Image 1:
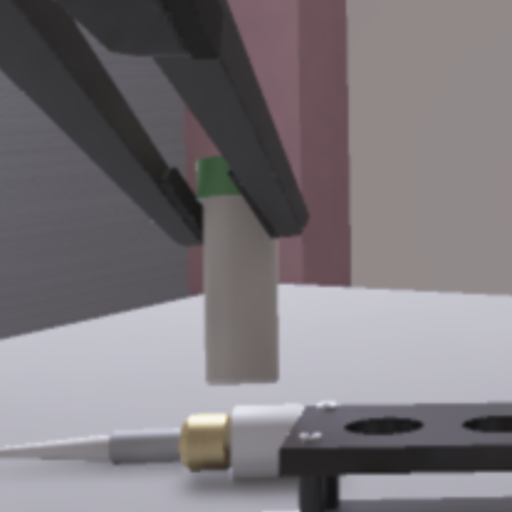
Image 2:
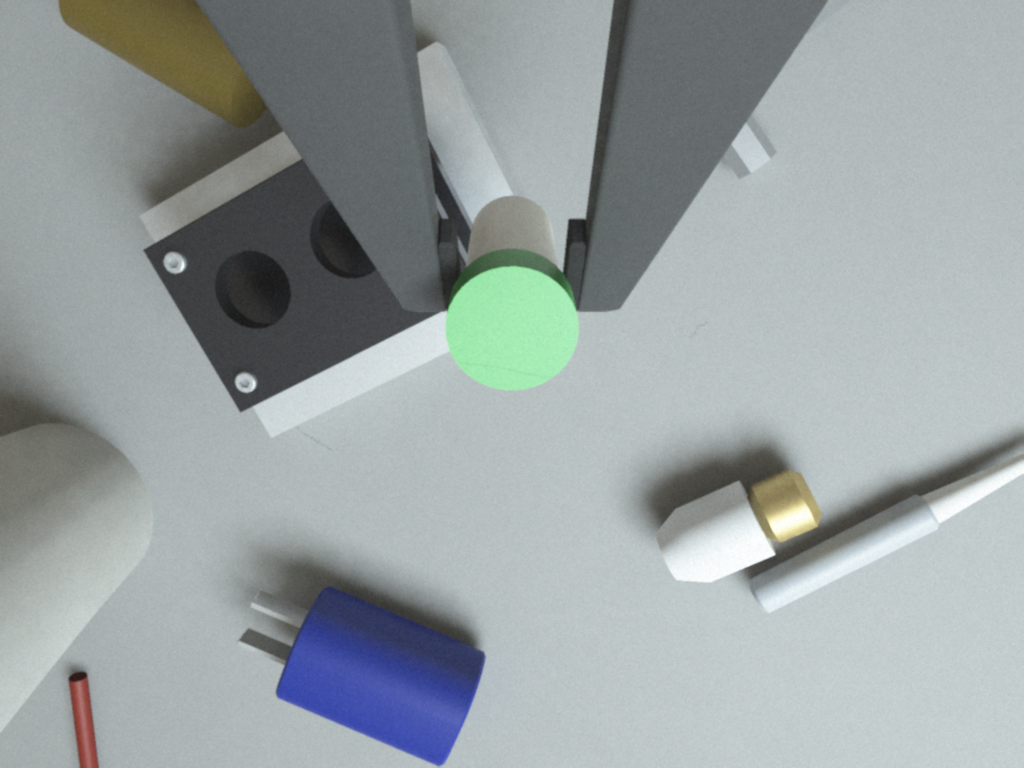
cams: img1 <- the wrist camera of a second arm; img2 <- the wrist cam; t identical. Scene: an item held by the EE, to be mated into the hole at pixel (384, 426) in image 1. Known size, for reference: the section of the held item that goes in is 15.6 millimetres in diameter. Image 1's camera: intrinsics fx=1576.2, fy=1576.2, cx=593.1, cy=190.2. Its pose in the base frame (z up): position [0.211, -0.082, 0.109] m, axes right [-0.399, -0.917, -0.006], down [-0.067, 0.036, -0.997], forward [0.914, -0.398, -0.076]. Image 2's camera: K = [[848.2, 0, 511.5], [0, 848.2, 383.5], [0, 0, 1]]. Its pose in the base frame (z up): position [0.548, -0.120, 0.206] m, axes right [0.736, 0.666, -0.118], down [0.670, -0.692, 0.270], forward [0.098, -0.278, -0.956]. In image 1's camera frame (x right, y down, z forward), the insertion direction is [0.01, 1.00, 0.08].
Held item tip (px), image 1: (242, 384)
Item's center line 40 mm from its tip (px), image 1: (240, 198)
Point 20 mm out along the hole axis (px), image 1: (382, 329)
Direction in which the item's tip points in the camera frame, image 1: [0.04, 0.99, -0.13]
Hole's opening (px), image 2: (349, 238)
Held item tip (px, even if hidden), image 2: (511, 234)
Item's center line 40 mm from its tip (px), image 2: (511, 309)
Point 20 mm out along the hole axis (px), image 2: (315, 249)
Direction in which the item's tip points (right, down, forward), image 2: [0.00, -0.44, 0.90]
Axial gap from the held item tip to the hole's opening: 6.3 mm
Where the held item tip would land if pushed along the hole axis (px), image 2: (515, 231)
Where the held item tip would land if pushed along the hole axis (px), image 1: (243, 413)
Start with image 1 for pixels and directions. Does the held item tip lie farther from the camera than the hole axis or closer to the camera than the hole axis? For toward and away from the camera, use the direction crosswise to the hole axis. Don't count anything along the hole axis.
Farther
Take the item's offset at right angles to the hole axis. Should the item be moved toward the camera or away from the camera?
toward the camera
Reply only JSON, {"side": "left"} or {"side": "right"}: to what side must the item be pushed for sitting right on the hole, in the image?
{"side": "right"}
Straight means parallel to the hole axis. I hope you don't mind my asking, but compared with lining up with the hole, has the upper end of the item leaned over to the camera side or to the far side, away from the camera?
Far side
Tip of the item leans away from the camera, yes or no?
No
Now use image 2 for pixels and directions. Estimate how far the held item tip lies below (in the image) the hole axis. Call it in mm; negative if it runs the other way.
-1.7
